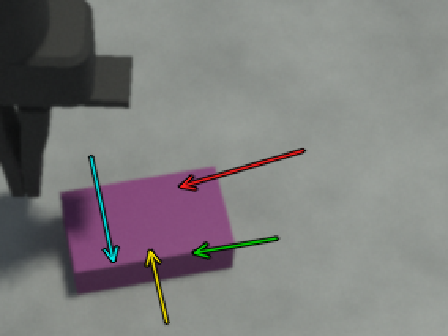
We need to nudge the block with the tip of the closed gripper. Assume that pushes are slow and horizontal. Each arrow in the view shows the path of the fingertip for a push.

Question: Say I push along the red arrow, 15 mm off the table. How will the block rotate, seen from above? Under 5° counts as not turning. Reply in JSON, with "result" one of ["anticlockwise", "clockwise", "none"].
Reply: {"result": "anticlockwise"}
